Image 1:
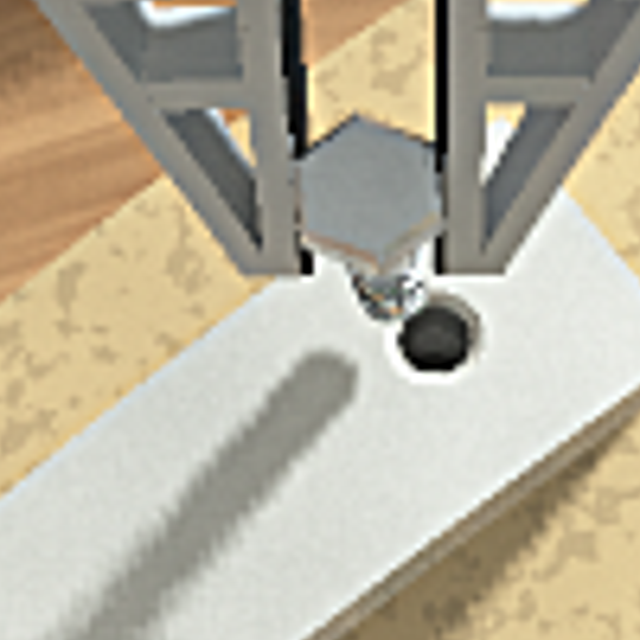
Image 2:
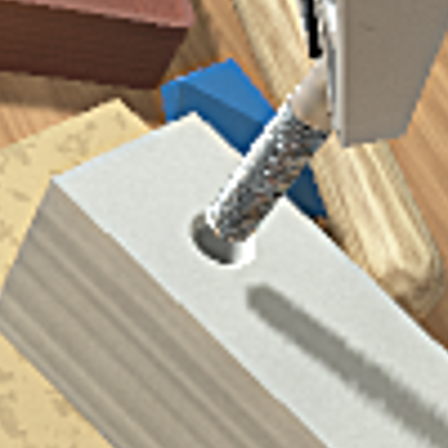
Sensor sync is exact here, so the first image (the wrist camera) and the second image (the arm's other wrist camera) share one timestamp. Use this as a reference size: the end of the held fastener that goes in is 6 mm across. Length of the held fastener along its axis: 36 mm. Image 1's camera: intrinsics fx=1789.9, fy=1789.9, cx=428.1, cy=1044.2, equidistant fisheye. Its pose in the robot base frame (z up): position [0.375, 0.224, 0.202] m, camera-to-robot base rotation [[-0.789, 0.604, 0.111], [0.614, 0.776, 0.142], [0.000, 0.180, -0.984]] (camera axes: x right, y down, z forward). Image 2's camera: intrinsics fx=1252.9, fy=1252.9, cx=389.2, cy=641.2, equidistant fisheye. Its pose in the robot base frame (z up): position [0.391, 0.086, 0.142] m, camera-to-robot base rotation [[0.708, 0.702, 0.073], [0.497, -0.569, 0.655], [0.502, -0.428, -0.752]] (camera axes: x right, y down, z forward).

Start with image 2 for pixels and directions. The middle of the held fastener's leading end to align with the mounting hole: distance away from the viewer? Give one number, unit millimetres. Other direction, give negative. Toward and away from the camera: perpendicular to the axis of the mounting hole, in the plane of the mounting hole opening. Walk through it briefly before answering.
Image 2: tip at [228, 223], mounting hole at [223, 238]
Image 1: tip at [391, 290], mounting hole at [434, 337]
Let g be the gap along the axis, d the offset away from image 2's camera, and s the offset to the right in image 2
s ≈ -0.4 mm
In image 2 it looks 1.8 mm out along the axis: 0.77 g + 0.64 d = 1.8
In image 1 it looks -3.7 mm across the axis (right is positive): 0.84 d - 0.54 s = -3.7
Solving: g = 6.2 mm, d = -4.7 mm
Answer: 4.7
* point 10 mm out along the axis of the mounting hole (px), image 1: [435, 312]
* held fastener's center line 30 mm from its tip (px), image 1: [371, 208]
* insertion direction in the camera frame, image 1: [0.00, -0.18, 0.98]
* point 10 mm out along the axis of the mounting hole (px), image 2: [259, 182]
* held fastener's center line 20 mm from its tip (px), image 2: [319, 104]
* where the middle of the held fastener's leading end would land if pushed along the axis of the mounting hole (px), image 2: [206, 258]
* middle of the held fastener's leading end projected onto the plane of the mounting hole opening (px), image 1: [393, 306]
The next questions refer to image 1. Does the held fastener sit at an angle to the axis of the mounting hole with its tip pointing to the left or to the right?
right
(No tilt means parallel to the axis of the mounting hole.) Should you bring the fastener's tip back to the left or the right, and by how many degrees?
The left, 2°
